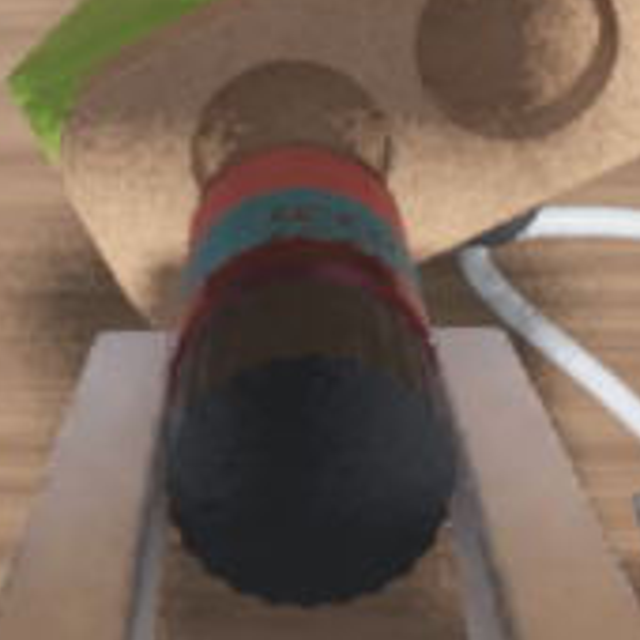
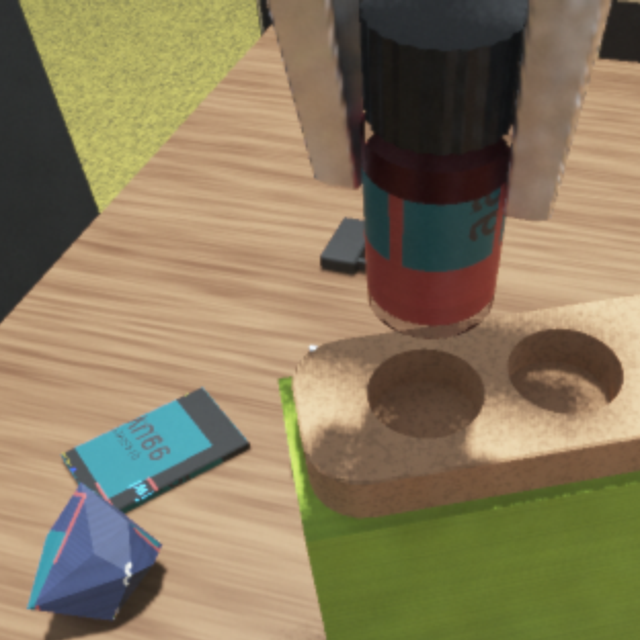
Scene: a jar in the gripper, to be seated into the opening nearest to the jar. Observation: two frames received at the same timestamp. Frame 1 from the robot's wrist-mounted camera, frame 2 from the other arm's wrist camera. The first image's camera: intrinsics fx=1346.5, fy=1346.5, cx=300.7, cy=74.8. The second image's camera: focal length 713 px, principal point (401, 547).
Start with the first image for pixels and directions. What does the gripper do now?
It's lined up and straight, so push it straight in.
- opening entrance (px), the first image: (291, 156)
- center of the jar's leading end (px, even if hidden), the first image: (296, 232)
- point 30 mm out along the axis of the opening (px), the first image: (297, 263)
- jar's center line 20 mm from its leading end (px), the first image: (301, 323)
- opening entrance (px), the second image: (425, 392)
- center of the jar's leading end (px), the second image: (430, 302)
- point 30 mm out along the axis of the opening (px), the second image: (432, 266)
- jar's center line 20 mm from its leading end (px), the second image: (435, 196)
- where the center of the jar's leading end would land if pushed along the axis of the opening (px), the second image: (425, 392)
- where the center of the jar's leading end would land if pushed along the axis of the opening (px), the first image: (291, 156)
